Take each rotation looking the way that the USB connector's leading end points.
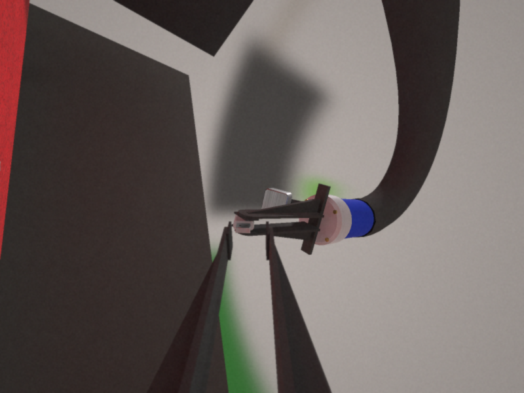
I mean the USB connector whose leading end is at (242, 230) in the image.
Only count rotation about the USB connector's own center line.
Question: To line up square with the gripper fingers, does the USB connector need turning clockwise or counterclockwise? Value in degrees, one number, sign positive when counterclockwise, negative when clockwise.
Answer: +10
